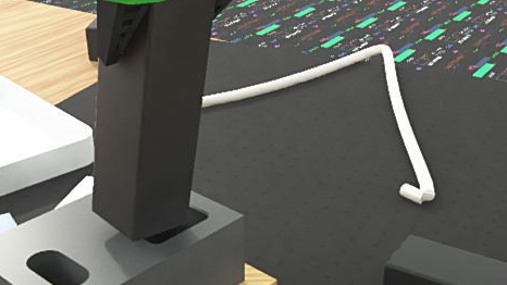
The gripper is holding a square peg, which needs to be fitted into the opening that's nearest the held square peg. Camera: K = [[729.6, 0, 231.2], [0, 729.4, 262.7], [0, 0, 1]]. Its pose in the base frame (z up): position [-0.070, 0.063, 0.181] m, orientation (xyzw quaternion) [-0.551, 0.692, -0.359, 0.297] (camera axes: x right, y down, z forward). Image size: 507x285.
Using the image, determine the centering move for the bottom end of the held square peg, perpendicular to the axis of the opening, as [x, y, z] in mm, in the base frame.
[5.3, -7.7, 0.0]
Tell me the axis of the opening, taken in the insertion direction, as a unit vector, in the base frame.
[0.00, 0.00, -1.00]
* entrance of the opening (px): (159, 216)
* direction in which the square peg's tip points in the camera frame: [-0.14, 0.82, 0.55]
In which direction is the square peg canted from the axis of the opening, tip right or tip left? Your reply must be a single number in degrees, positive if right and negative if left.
-9.1
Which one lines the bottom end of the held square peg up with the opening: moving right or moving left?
right
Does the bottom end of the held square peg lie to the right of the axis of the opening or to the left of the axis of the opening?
left
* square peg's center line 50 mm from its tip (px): (150, 83)
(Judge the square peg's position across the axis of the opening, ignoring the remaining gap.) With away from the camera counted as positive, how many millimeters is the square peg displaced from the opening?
-5.9 mm
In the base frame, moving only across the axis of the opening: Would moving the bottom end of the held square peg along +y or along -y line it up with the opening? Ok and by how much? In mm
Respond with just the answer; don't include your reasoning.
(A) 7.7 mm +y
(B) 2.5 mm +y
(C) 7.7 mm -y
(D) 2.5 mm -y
C
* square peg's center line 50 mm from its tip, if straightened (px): (125, 82)
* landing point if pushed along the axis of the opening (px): (140, 226)
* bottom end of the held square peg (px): (139, 217)
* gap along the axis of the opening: 3.6 mm
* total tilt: 9.2°
